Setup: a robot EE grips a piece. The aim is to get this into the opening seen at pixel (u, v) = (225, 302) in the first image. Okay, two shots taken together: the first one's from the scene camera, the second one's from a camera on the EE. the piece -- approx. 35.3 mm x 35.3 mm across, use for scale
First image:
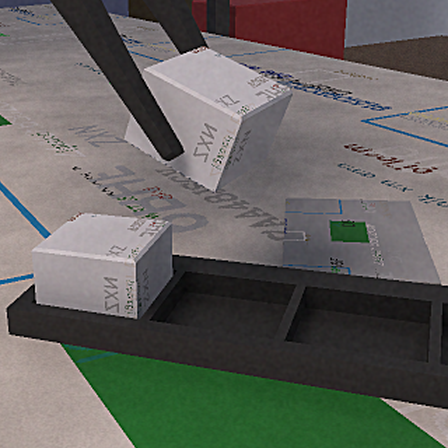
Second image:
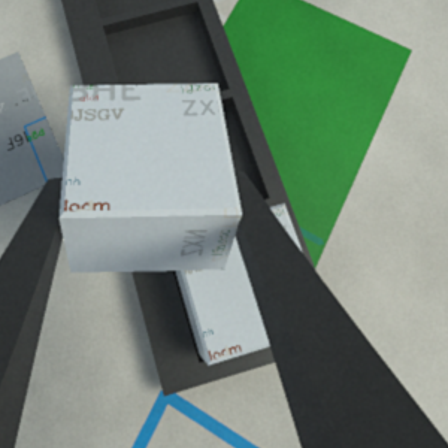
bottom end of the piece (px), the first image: [195, 151]
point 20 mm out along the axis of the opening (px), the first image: [226, 243]
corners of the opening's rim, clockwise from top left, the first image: [185, 271], [296, 284], [273, 339], [149, 320]
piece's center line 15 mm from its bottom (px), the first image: [209, 111]
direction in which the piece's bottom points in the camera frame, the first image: [-0.22, 0.78, 0.59]
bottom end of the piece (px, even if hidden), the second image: [144, 205]
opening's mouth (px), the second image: [198, 160]
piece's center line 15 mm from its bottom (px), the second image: [145, 172]
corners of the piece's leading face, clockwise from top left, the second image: [81, 153], [202, 151], [219, 267], [75, 270]
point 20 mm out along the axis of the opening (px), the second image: [204, 144]
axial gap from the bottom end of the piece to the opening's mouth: 42 mm
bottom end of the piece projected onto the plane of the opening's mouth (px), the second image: [145, 225]
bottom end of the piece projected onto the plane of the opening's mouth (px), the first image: [196, 267]
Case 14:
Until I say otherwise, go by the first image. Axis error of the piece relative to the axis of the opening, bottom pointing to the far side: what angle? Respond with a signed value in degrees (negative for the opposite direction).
13
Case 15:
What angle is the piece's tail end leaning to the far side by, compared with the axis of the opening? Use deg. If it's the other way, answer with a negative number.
-13
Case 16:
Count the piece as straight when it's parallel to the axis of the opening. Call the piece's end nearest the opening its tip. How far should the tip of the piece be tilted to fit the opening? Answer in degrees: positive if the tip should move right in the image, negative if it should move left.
+18°
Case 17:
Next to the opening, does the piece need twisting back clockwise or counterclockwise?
counterclockwise
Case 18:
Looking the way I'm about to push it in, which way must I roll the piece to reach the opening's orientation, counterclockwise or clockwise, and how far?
Counterclockwise, 14°.
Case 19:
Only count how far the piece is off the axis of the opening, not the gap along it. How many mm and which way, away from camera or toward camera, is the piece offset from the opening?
27 mm away from the camera.
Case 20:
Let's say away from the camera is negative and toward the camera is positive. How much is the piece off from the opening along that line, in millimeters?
-27 mm
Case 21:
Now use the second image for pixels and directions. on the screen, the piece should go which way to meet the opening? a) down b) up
b
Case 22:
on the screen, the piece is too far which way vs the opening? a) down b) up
a
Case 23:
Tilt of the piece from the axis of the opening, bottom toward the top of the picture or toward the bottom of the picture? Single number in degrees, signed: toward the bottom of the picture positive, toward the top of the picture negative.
22
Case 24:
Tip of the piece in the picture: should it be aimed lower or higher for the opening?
higher
